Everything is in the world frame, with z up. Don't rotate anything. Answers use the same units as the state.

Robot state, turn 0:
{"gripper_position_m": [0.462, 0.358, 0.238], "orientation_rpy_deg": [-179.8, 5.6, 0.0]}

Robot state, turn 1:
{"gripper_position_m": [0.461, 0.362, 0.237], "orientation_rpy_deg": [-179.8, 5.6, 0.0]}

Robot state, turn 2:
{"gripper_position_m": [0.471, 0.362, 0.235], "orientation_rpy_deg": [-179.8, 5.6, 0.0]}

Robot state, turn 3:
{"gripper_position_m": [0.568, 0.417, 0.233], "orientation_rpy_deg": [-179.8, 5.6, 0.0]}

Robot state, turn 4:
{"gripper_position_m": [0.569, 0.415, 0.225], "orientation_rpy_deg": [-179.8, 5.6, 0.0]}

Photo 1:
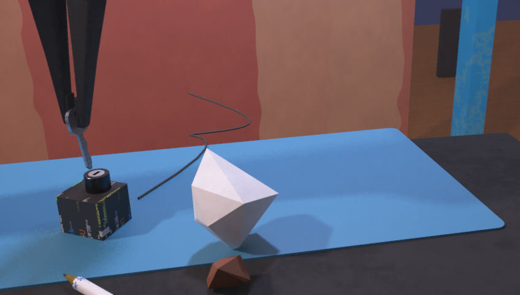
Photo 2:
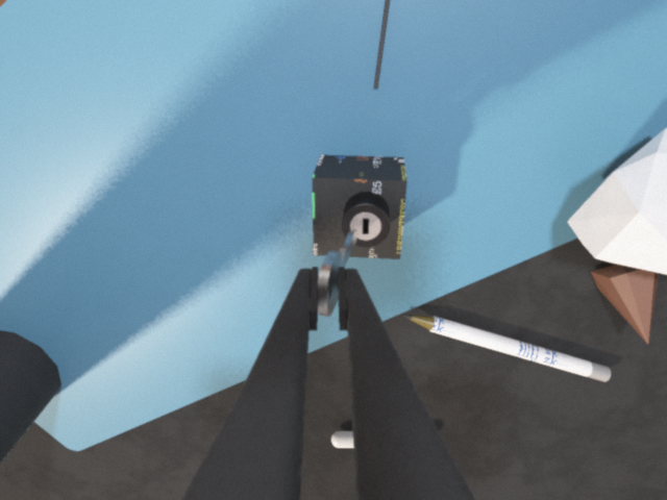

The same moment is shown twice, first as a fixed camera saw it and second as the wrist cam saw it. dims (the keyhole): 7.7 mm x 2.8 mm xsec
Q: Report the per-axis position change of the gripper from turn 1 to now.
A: [0.108, 0.053, -0.012]

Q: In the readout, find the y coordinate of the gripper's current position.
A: 0.415
